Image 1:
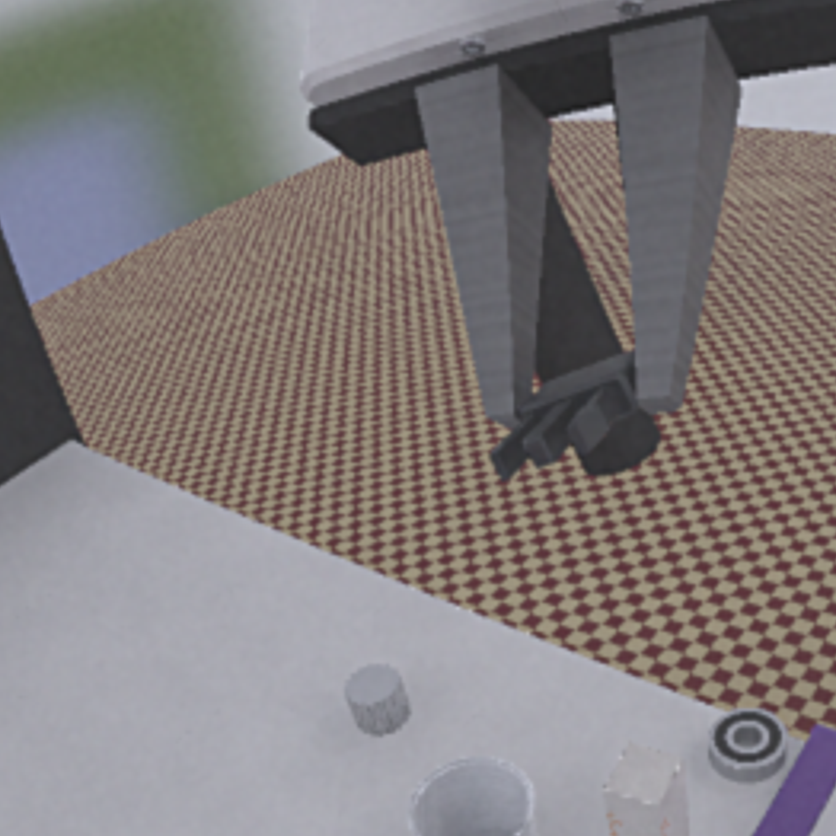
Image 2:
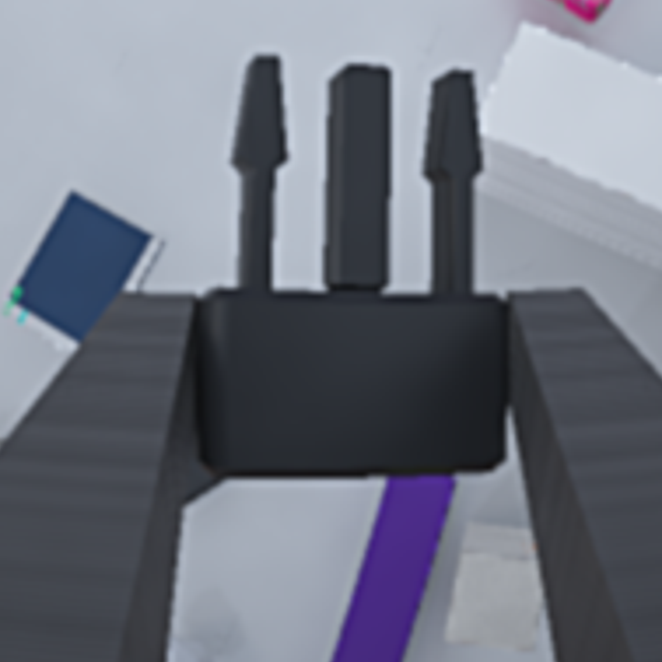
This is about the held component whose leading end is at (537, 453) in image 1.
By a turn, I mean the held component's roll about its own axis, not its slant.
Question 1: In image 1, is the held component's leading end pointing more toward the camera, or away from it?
Toward

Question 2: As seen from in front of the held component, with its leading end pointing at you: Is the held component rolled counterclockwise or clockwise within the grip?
Counterclockwise
